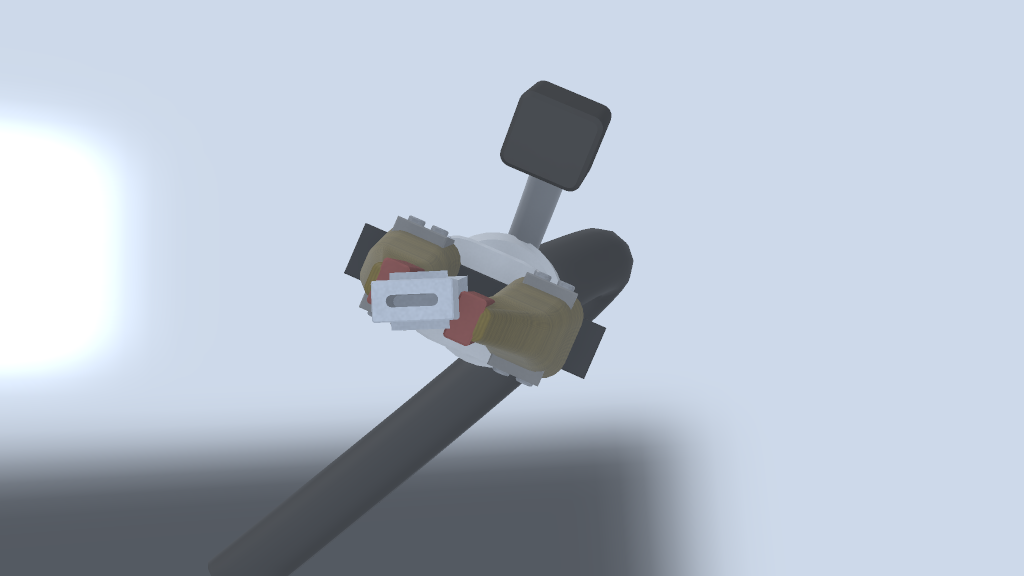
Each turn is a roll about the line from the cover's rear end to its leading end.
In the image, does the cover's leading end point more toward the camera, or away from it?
Toward

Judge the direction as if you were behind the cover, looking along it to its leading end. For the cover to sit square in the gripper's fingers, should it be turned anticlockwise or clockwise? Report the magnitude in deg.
Anticlockwise, 26 degrees
